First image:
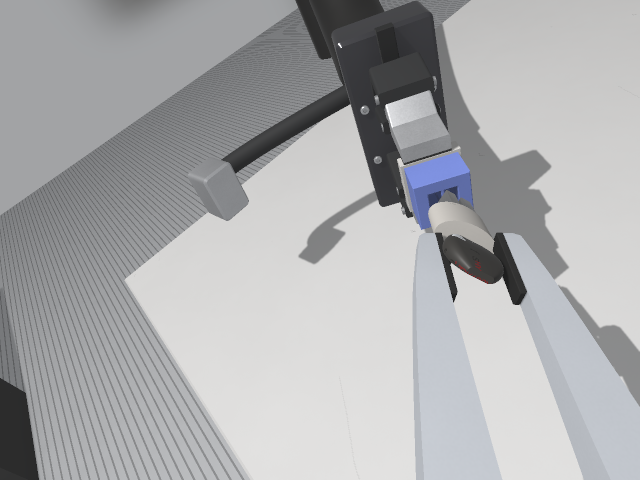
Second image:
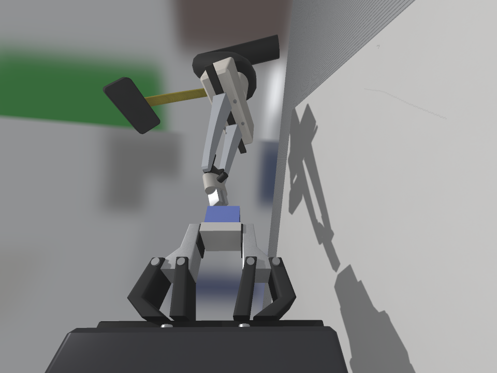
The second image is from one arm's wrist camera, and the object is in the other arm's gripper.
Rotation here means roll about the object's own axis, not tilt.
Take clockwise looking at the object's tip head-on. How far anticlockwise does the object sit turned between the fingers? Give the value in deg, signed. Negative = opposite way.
26

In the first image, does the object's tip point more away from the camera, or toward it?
Away
